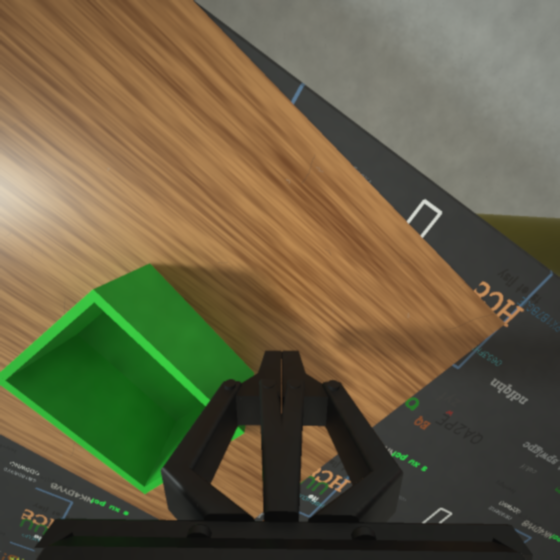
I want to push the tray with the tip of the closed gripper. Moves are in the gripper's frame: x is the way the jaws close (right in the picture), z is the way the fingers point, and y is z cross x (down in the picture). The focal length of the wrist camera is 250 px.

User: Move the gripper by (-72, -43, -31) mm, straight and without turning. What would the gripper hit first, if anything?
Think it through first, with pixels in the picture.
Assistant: Path of the gripper's tip: (281, 362) to (70, 309)
Height above the table: 31 mm to 62 mm
Nothing is in the way.
Answer: Nothing
